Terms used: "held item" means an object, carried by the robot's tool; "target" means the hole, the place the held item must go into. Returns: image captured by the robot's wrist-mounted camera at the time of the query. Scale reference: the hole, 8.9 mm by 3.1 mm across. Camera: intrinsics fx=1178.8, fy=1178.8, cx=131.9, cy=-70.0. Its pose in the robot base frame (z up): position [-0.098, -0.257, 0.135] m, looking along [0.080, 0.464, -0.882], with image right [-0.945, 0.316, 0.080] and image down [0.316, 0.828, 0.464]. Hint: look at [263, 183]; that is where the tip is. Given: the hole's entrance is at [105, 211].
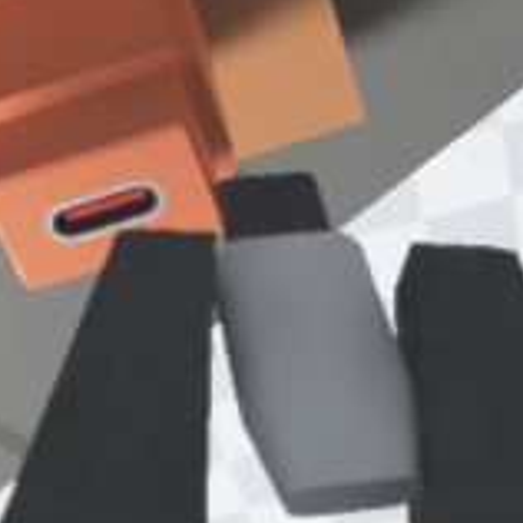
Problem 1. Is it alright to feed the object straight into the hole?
No. Swing the object's back end 10 degrees closer to the camera, pivoting on its tip. Turn it 19 degrees counterclockwise, as seen from its back end. Move the object 12.9 mm left and 1.3 mm farther from the camera. Then push it straight in.

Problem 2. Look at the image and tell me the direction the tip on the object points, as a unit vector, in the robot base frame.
[0.00, -0.17, -0.99]

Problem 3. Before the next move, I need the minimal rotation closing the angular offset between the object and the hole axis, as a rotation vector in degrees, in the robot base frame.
[10, 0, 0]

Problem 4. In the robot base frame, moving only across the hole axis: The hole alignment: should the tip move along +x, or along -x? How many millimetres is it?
+x, 12.9 mm

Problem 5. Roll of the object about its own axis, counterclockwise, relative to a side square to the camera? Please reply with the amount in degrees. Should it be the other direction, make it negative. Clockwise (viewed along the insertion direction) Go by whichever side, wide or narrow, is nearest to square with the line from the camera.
-16
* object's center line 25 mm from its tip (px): [351, 490]
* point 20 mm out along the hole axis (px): [123, 417]
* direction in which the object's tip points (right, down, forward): [-0.13, -0.60, 0.79]
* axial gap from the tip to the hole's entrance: 1.4 mm
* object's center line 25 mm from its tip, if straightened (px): [337, 453]
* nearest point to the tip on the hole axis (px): [106, 223]
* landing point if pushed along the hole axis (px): [260, 171]
